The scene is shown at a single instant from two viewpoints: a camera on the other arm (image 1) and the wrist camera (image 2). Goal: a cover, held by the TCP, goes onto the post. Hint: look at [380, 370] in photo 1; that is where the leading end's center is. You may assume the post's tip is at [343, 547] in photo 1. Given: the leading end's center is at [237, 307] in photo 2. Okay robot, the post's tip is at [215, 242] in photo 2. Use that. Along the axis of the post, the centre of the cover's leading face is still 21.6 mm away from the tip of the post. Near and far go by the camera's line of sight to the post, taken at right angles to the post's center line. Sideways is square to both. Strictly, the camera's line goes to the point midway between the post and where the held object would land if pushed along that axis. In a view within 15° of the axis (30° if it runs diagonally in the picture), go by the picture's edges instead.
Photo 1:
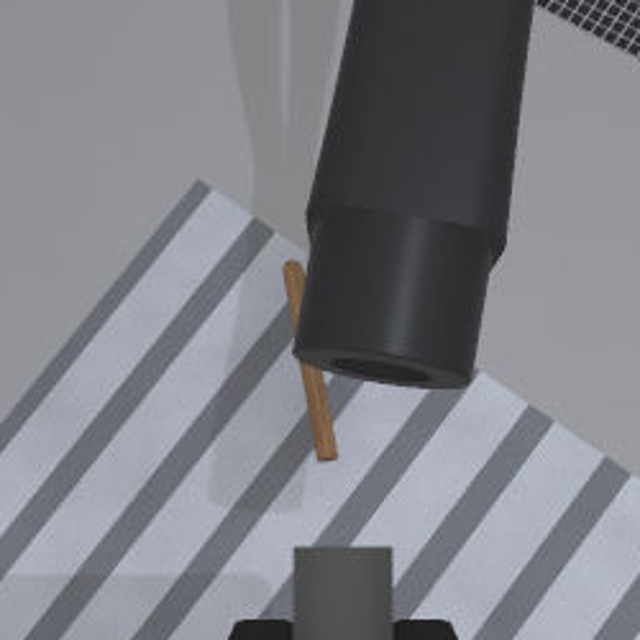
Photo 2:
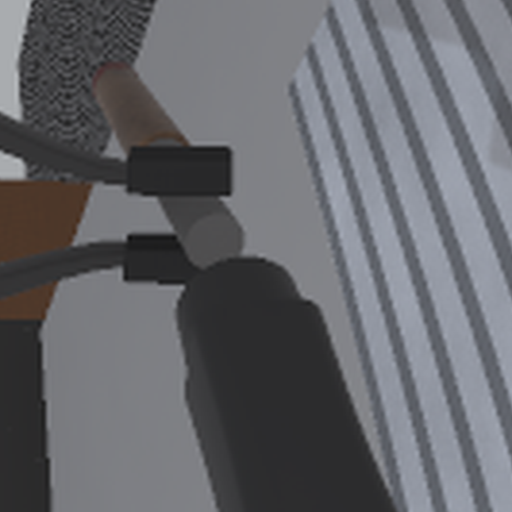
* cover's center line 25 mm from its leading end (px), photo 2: [264, 392]

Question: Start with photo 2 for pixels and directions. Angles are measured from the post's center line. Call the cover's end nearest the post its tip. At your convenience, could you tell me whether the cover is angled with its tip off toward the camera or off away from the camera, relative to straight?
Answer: Toward
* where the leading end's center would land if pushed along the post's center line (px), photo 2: [211, 264]
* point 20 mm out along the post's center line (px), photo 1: [343, 384]

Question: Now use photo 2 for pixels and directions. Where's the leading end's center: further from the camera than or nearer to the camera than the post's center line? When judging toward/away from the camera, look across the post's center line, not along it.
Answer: further

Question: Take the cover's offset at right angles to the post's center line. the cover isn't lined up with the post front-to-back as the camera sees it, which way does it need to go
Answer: forward, toward the camera
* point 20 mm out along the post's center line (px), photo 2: [239, 280]
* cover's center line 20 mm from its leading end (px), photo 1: [407, 212]
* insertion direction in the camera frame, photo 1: [0.00, 1.00, -0.09]

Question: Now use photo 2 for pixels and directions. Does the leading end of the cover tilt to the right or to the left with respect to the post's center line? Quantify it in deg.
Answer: right, 7°

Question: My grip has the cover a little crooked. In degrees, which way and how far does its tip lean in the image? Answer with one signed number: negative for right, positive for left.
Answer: -7°
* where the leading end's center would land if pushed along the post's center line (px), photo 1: [381, 547]

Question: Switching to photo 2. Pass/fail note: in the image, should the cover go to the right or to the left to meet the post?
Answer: To the right

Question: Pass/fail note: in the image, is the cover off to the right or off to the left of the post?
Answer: Off to the left
